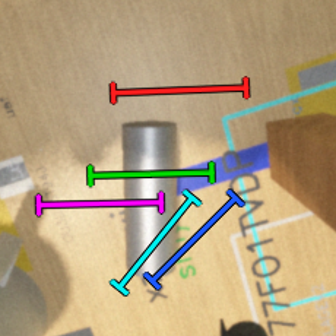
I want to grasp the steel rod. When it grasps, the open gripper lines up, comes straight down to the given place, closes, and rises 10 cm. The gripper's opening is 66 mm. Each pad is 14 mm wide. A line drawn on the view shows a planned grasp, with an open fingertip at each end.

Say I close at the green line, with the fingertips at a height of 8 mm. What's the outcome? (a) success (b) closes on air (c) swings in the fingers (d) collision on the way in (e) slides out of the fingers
a
